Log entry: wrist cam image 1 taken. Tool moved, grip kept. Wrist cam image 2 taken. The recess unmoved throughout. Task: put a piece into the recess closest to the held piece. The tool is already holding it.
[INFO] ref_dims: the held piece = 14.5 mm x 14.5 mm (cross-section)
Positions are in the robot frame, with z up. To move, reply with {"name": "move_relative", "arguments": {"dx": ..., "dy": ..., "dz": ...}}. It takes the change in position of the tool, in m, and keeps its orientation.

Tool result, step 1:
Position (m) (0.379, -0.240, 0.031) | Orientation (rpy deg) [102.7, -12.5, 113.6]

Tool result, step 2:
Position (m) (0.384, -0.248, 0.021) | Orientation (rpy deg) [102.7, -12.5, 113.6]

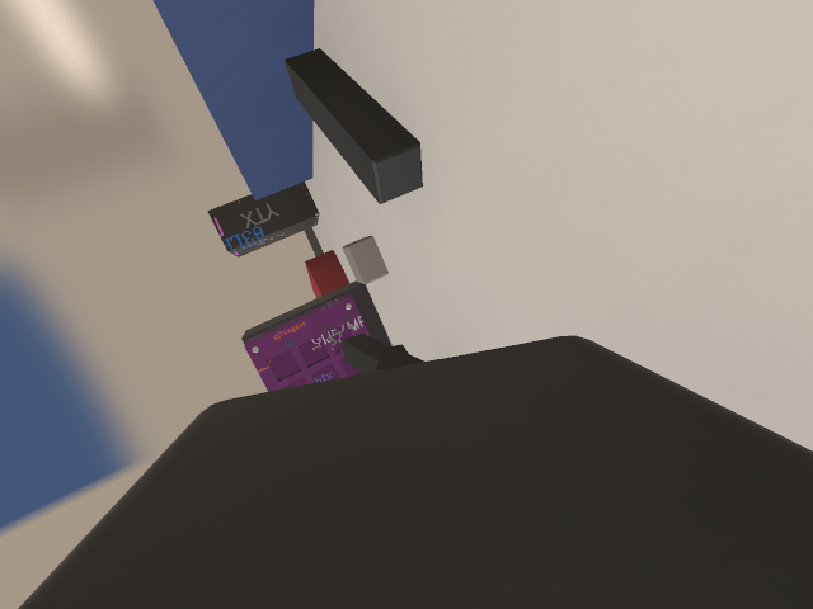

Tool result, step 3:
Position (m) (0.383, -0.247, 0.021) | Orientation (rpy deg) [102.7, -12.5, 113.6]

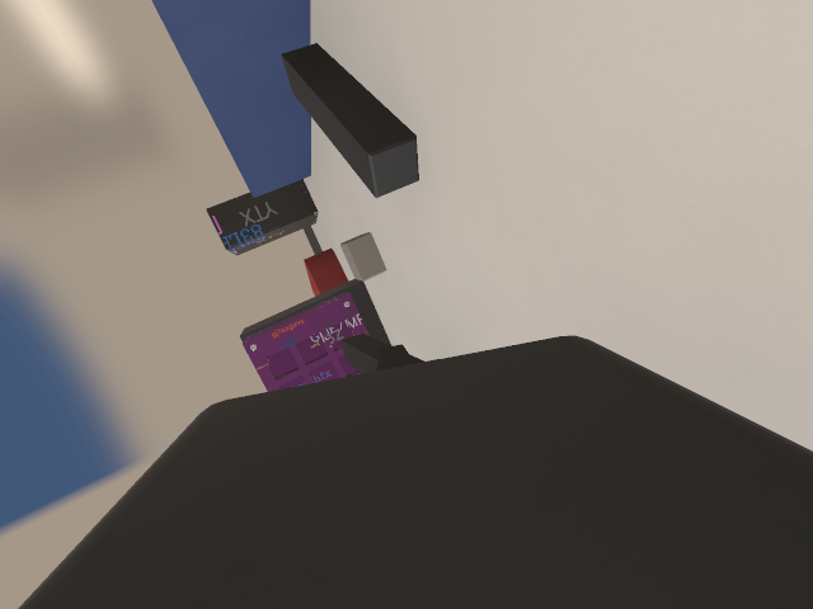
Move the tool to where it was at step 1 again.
{"name": "move_relative", "arguments": {"dx": -0.004, "dy": 0.007, "dz": 0.010}}
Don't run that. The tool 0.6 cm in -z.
{"name": "move_relative", "arguments": {"dx": 0.000, "dy": 0.000, "dz": -0.006}}
